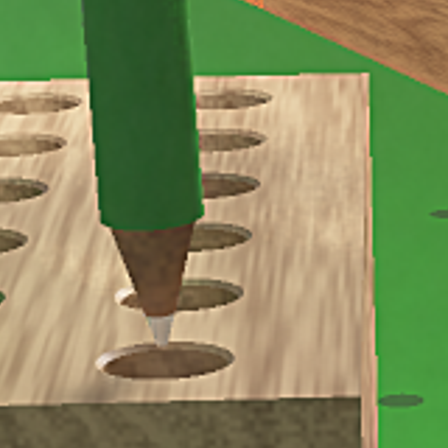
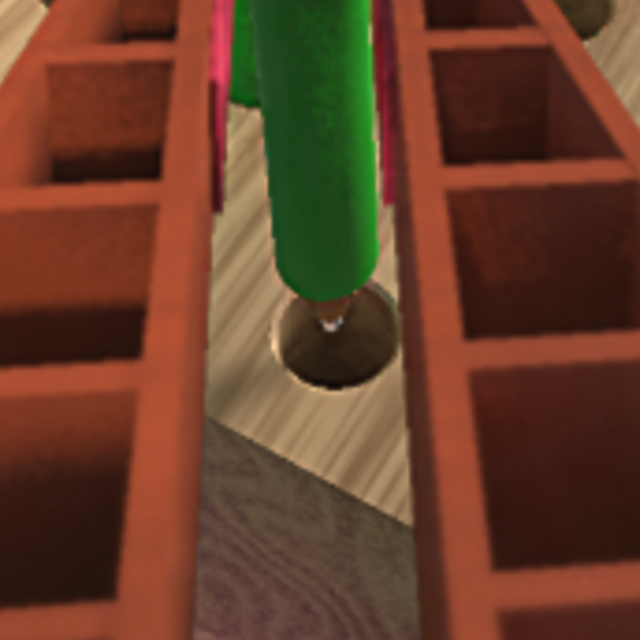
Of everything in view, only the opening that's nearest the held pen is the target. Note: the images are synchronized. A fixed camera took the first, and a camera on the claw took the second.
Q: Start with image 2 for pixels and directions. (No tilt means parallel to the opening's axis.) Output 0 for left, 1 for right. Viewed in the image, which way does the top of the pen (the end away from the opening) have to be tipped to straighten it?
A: 1
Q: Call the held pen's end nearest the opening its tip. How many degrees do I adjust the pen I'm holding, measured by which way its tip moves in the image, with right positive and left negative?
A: -2°
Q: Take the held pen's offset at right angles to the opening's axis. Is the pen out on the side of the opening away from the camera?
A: No
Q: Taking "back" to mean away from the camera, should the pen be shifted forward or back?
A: back
